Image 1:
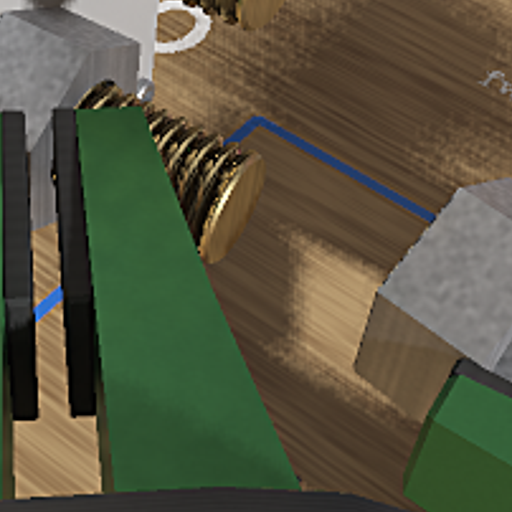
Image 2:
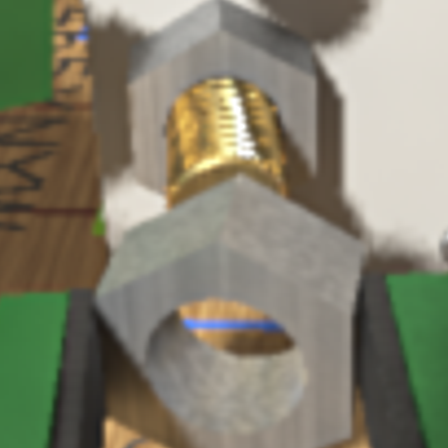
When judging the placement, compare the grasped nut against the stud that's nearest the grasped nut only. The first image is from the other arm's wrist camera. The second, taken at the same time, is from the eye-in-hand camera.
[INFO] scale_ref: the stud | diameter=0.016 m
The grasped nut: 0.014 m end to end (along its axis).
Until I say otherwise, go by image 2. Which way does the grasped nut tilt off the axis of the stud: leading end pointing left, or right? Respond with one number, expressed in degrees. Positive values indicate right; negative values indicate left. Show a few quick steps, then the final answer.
Leading end at (247, 295)
10 mm back along its center line: (230, 348)
If it were straight, that would be at (251, 348)
The difference has a component of 20.1 px left
At about 9.75 px/mm, that's 20.1 / 9.75 = 2.1 mm
Its tail end leans asin(2.1 / 10) = 12° that way, so its leading end points right
So: 12
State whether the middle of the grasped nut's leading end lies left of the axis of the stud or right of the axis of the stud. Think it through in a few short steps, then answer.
Leading end at (247, 295), stud at (228, 214)
Gap along the axis ≈ 24.6 mm
Pushed straight on, it lands at (239, 186)
Its miss has a component of 12.0 px right
Scale that way ≈ 8.06 px/mm
Offset = 12.0 / 8.06 = 1.5 mm
So: Right
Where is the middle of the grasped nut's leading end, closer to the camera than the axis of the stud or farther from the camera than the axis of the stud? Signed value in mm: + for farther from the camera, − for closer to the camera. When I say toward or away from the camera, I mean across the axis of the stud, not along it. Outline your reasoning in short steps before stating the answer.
Image 2: leading end at (247, 295), stud at (228, 214)
Image 1: leading end at (429, 272), stud at (237, 211)
Let g be the gap along the axis, d the offset away from image 2's camera, and s the offset to the right in image 2
s ≈ 1.5 mm
In image 2 it looks 8.7 mm out along the axis: 0.49 g + 0.87 d - 0.01 s = 8.7
In image 1 it looks 23.3 mm out along the axis: 0.97 g + 0.2 d + 0.16 s = 23.3
Solving: g = 24.6 mm, d = -3.8 mm
So: -3.8
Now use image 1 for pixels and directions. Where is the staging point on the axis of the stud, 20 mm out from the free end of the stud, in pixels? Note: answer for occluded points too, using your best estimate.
(381, 282)
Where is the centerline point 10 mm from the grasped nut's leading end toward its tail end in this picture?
(501, 321)
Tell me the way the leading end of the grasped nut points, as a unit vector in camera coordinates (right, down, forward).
[-0.70, -0.54, 0.47]
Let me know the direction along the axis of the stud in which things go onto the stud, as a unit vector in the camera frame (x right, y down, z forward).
[-0.83, -0.42, 0.36]
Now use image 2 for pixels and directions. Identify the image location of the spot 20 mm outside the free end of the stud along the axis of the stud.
(234, 302)
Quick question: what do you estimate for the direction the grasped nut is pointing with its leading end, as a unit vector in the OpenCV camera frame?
[0.15, -0.58, 0.80]
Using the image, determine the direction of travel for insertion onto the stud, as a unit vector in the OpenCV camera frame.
[-0.05, -0.58, 0.81]
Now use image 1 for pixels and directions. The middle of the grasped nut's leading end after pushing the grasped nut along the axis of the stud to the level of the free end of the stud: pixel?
(246, 183)
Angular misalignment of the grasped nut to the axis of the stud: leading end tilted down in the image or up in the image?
Up
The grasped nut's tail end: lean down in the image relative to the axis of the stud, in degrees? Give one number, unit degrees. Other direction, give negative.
9
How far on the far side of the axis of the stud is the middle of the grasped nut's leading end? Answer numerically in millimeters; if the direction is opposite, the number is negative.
-1.9
